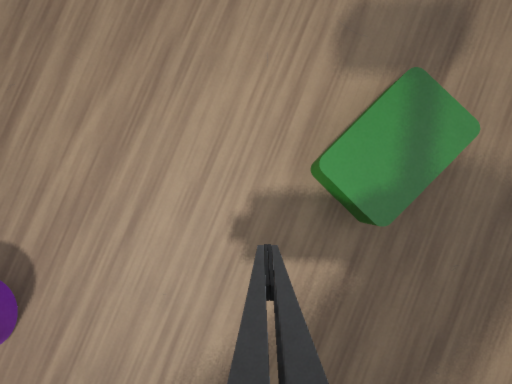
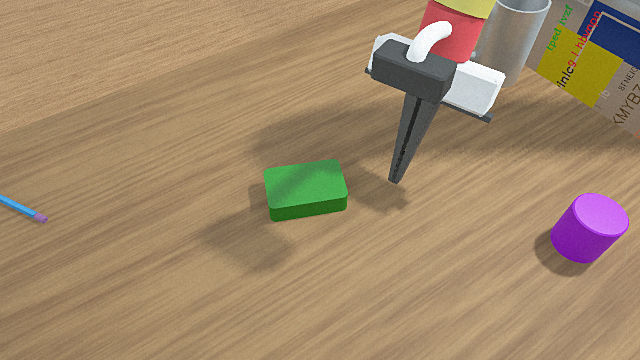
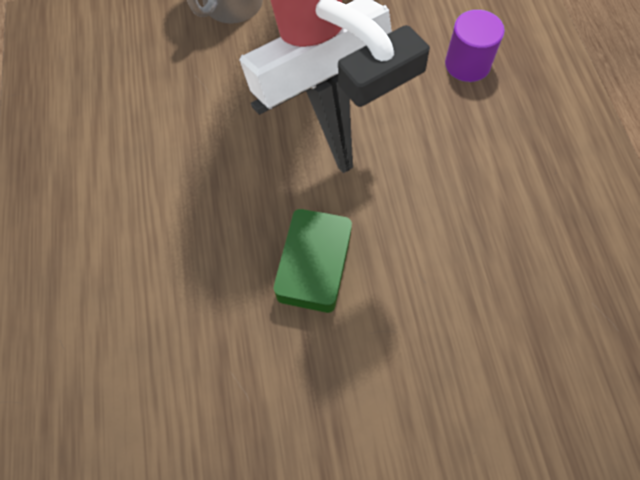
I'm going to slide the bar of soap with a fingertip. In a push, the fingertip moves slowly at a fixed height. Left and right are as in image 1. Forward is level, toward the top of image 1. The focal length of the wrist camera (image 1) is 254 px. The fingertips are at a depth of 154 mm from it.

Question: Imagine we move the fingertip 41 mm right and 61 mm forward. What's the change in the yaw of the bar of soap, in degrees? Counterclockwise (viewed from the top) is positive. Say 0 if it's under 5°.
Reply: -16

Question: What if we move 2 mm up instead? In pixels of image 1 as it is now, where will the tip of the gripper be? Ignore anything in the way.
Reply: (267, 251)
